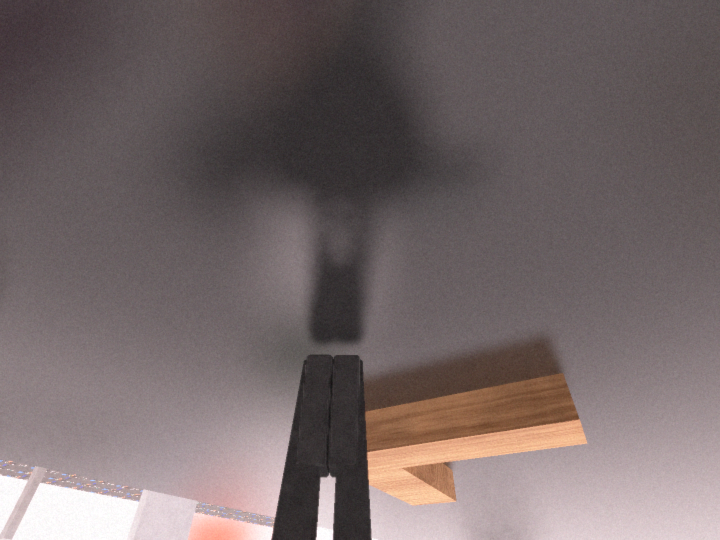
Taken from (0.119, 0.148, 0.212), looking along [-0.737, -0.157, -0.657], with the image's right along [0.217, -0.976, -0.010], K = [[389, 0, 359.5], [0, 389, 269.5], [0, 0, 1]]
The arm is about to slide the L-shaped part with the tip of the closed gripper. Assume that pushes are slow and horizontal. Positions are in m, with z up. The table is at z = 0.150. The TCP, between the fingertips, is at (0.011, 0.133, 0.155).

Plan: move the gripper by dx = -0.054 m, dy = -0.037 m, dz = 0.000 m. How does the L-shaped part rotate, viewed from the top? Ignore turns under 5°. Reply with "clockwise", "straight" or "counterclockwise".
straight
